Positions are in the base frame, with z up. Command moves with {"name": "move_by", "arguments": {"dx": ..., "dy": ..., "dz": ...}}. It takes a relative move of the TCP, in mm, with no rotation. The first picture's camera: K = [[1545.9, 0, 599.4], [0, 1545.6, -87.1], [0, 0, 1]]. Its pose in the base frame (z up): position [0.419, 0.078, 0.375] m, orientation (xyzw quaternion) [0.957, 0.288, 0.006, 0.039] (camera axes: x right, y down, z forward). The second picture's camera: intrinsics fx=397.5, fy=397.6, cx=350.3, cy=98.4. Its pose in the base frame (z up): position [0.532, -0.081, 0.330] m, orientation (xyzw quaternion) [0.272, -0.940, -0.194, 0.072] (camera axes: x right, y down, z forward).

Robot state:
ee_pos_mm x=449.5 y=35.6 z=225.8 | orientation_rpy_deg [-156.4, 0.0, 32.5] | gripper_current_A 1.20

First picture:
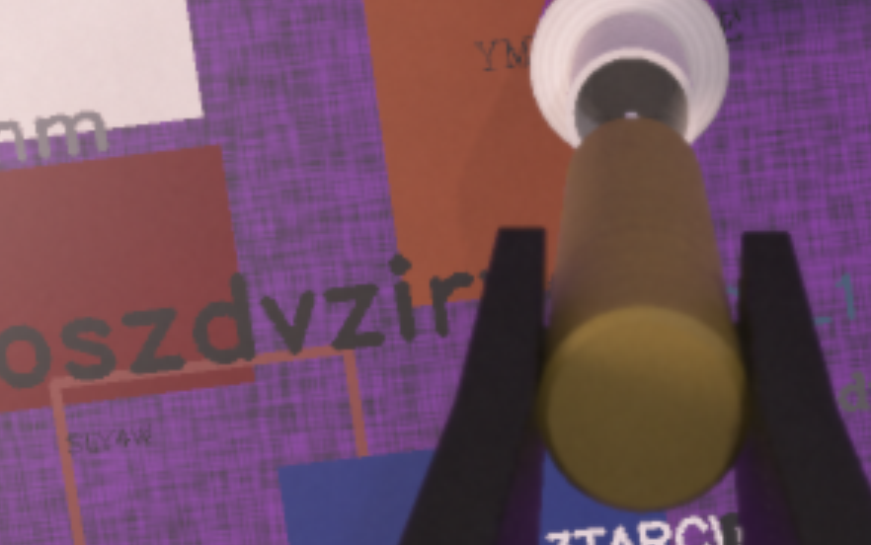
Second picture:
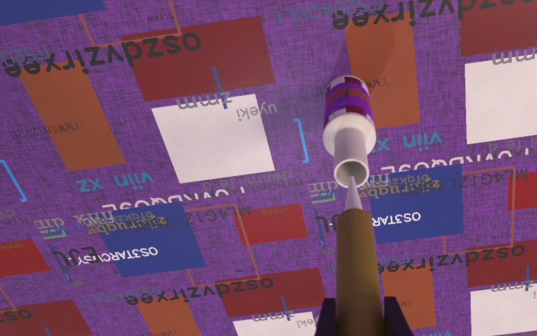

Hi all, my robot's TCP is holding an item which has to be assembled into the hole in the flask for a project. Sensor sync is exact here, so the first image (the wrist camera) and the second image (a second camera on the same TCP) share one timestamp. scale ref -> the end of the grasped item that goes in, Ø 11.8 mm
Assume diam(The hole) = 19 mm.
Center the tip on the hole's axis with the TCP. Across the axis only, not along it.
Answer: {"name": "move_by", "arguments": {"dx": 0.0, "dy": 0.1, "dz": 0.0}}
